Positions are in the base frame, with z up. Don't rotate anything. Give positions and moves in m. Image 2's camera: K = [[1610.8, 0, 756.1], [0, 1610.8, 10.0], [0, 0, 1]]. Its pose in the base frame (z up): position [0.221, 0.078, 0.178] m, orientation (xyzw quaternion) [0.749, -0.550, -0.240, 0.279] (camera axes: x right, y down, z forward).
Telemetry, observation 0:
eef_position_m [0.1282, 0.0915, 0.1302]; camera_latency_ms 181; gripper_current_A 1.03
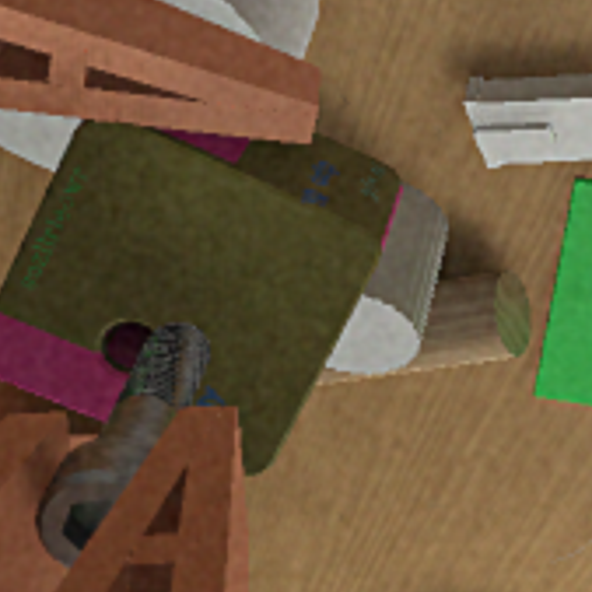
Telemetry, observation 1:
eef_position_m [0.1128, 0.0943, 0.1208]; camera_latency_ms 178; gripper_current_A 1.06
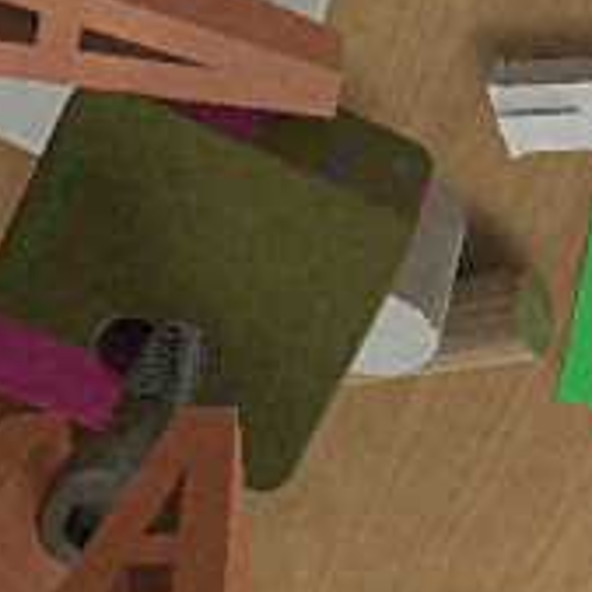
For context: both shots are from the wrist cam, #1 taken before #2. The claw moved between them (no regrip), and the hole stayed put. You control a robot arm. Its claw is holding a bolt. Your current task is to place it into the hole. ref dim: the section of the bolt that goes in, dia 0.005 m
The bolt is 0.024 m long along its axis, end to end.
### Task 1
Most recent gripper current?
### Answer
1.06 A

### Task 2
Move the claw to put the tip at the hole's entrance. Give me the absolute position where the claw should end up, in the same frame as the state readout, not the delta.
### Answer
[0.1117, 0.0979, 0.1211]
